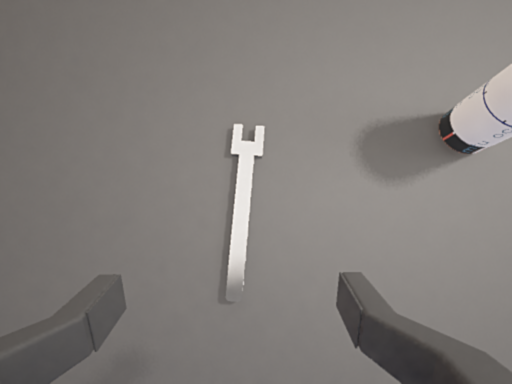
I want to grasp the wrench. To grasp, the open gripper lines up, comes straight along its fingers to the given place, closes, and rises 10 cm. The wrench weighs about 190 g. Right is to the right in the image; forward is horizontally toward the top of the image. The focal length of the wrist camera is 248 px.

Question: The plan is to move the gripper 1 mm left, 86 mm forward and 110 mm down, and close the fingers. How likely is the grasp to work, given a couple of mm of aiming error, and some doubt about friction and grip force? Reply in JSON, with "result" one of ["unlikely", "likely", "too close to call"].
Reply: {"result": "unlikely"}

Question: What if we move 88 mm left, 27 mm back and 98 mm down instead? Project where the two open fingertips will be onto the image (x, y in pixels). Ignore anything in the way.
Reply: [70, 310] and [189, 309]

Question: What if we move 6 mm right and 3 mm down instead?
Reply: [140, 290] and [348, 288]
